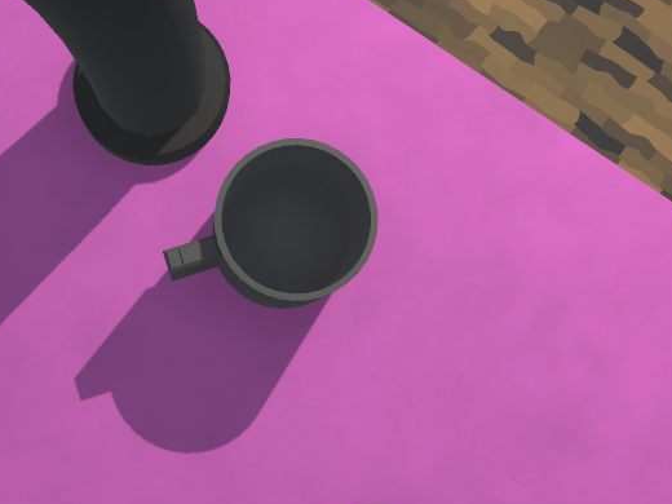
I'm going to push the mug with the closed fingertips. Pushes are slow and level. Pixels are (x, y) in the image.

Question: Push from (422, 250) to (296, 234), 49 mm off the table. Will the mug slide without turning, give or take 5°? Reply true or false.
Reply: true

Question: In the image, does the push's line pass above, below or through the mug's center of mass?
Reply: Through it

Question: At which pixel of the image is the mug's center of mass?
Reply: (277, 233)

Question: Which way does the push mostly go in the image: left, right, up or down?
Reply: left
